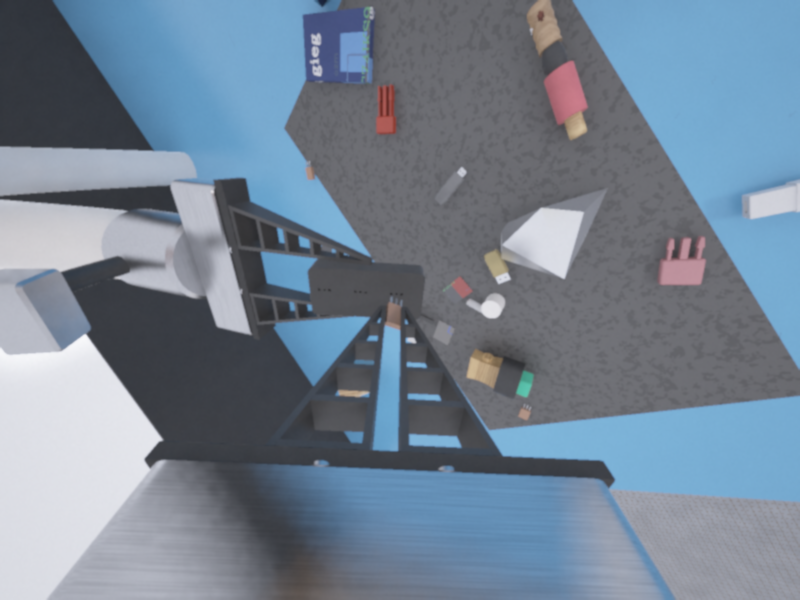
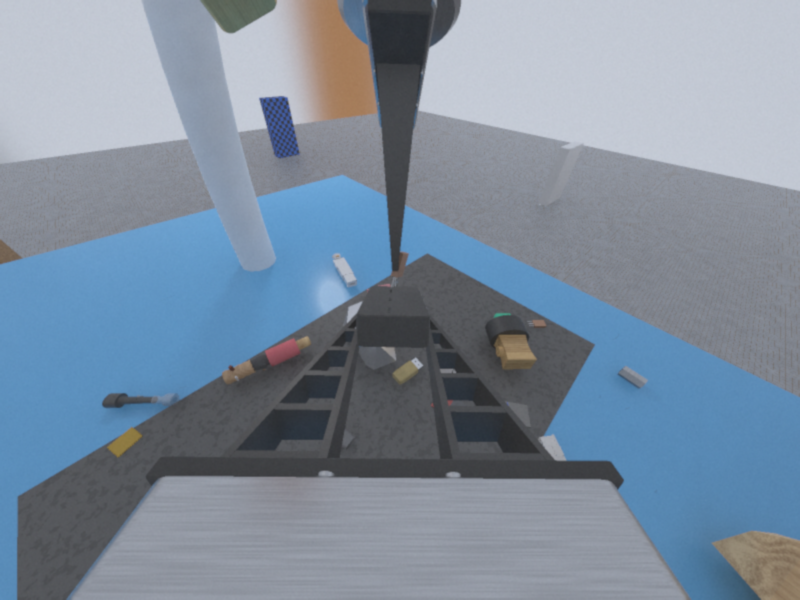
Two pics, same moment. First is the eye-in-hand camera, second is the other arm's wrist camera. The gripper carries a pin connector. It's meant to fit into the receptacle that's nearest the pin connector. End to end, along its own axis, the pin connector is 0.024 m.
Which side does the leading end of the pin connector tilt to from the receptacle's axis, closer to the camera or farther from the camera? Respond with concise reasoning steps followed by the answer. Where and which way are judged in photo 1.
If it were straight, the pin connector would be seen about 29° from end-on
It's seen about 43° from end-on
Its rear end leans 43 - 29 = 14° farther from the camera, so its leading end points closer to the camera
Final answer: closer

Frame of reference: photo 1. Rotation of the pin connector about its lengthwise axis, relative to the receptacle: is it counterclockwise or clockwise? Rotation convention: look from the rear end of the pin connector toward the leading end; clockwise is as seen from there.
clockwise

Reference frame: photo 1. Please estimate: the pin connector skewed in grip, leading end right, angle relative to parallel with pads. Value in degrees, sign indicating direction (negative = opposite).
2

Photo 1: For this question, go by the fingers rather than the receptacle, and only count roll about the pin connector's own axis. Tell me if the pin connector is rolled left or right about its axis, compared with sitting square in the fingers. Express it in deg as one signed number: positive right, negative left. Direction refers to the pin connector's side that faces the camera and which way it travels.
21
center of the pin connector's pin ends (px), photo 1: [396, 298]
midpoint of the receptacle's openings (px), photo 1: [396, 294]
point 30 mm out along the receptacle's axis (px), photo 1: [395, 318]
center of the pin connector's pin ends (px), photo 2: [393, 286]
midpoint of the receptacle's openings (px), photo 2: [390, 290]
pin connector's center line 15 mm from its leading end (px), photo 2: [399, 265]
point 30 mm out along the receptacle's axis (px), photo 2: [391, 246]
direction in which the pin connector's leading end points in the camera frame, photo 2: [-0.27, 0.93, 0.25]
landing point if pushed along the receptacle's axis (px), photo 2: [393, 290]
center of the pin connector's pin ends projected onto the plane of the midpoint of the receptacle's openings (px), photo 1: [396, 296]

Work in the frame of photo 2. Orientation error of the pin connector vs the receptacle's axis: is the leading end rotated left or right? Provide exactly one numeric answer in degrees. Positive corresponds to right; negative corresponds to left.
-14

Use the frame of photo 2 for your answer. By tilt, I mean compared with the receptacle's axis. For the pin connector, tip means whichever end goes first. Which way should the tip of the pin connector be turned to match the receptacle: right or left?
Right
